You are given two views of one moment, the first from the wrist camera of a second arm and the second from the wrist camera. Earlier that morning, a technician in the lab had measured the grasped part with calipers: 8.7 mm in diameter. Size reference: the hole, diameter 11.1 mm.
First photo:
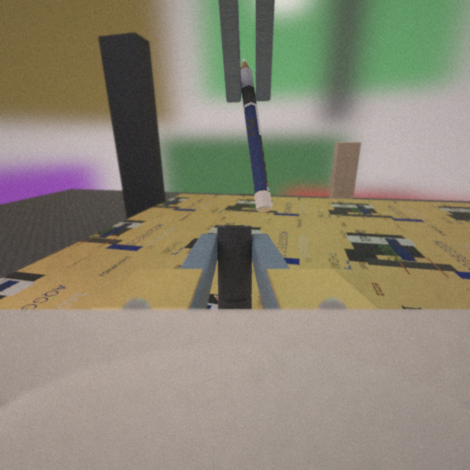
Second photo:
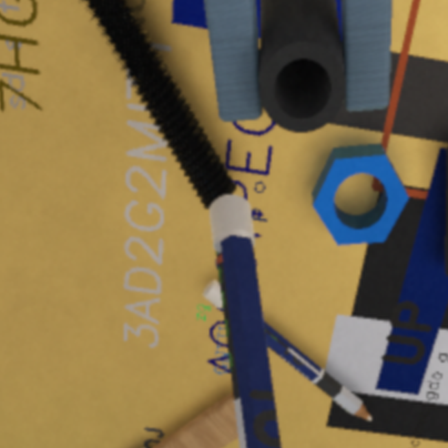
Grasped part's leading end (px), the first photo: (264, 210)
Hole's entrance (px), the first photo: (234, 226)
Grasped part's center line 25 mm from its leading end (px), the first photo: (258, 168)
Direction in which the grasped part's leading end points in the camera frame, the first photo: [0.10, 0.97, -0.24]
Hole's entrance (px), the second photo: (302, 89)
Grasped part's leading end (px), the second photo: (229, 205)
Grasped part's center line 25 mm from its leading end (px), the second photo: (243, 310)
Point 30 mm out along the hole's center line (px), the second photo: (307, 175)
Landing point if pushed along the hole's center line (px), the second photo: (230, 185)
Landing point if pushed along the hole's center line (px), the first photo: (264, 224)
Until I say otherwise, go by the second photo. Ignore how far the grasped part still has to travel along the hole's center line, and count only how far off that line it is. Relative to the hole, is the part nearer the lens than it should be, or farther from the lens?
Farther
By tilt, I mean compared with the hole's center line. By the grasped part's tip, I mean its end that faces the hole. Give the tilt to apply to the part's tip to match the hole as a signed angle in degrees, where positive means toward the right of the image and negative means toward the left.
+7°
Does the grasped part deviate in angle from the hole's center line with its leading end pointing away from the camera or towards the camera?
Towards
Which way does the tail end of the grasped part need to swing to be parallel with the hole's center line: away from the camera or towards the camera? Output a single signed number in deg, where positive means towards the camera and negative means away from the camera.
19
